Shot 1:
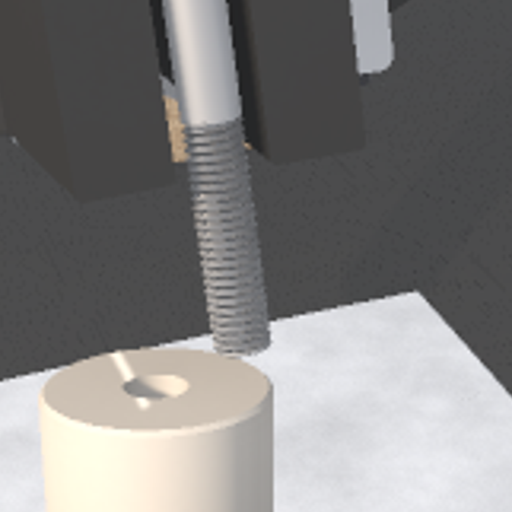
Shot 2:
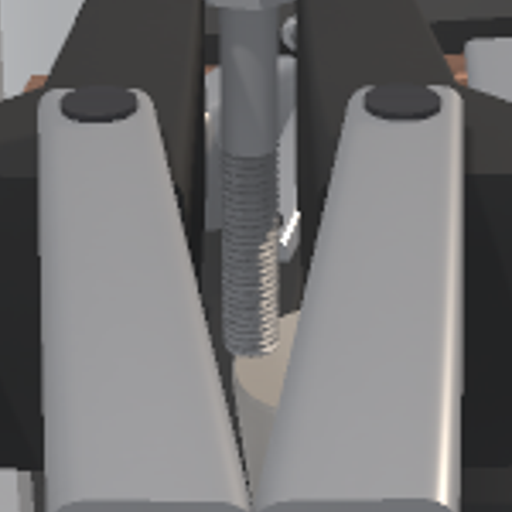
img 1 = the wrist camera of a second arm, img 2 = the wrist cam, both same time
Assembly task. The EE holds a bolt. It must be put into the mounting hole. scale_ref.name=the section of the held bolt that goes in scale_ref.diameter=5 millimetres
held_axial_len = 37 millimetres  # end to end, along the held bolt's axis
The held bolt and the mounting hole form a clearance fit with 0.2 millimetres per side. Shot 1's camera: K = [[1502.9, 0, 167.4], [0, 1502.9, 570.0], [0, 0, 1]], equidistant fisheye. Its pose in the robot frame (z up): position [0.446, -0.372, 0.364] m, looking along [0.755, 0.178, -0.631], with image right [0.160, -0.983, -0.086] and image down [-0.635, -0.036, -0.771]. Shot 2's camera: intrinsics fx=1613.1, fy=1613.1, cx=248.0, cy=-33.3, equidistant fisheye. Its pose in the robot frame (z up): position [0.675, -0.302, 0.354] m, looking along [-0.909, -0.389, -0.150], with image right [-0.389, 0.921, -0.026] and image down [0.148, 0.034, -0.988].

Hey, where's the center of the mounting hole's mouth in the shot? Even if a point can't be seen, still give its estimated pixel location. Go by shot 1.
[155, 386]

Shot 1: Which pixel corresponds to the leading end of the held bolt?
[242, 346]

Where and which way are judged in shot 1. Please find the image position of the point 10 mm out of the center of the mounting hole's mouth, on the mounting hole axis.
[151, 270]

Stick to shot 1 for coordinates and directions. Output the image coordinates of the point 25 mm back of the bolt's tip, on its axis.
[201, 51]

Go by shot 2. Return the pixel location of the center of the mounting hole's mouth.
[337, 355]

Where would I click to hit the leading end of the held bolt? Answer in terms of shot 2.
[251, 344]

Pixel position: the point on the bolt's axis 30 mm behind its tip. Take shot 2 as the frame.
[249, 28]

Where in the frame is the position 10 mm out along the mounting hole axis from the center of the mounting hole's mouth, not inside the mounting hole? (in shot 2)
[326, 259]

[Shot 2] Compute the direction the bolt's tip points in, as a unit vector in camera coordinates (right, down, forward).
[0.01, 0.95, 0.31]

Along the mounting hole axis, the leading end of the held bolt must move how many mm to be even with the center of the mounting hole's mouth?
2.5 mm

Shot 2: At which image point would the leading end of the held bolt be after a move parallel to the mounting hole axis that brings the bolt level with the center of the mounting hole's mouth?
[254, 367]

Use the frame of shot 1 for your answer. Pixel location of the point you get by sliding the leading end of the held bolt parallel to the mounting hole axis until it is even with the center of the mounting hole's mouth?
[243, 375]

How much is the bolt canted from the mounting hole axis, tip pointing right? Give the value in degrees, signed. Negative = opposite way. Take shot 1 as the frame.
7

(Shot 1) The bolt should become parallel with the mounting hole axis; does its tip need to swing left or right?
Left

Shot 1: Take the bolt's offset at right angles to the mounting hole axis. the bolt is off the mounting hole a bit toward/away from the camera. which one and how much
away, 2.2 mm

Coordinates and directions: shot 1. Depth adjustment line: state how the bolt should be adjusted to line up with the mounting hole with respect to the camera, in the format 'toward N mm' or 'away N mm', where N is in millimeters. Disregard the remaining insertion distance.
toward 2.2 mm

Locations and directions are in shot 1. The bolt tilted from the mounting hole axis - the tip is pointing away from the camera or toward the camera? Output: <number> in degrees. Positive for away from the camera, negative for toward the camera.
2

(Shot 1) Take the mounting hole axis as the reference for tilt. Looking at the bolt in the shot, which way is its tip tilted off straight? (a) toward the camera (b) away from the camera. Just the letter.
b
